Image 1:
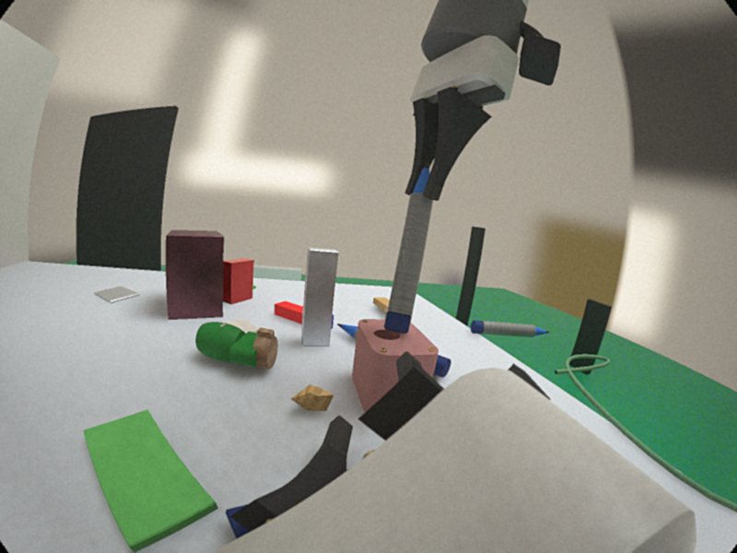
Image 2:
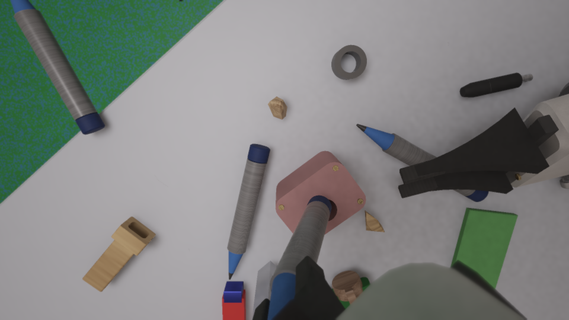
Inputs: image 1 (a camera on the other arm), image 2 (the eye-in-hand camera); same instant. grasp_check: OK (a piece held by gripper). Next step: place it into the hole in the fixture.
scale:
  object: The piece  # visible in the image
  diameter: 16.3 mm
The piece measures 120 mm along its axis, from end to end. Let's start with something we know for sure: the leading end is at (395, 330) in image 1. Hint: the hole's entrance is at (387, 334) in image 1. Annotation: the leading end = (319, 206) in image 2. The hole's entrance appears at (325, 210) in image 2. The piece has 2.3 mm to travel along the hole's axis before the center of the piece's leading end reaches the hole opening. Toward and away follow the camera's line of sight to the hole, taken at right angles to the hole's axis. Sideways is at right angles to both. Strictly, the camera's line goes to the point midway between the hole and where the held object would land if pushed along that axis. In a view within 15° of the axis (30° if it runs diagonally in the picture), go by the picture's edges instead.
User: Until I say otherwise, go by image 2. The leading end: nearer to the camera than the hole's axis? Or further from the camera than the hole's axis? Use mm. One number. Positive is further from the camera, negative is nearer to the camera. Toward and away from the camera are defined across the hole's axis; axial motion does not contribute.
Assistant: -5.4

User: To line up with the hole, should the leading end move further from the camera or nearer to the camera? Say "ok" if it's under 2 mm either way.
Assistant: further

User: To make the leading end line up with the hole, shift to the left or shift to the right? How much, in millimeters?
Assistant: right, 2.3 mm

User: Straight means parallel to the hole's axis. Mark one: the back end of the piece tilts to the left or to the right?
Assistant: left

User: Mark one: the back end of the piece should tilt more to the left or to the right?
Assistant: right

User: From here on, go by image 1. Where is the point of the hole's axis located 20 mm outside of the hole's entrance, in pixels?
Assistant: (391, 304)

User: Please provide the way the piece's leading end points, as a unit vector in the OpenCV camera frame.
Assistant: [-0.20, 0.98, -0.06]

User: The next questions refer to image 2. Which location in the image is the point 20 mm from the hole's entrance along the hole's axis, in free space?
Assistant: (329, 222)

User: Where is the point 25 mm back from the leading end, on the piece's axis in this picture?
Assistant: (314, 221)

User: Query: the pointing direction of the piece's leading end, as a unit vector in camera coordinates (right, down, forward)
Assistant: [0.25, -0.22, 0.94]

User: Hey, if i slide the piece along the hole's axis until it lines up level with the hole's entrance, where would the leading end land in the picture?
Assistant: (319, 204)

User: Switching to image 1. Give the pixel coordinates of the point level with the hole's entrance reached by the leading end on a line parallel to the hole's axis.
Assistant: (395, 334)

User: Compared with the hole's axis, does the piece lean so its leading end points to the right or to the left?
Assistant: left

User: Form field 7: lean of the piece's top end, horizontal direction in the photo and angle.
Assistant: Right, 3°
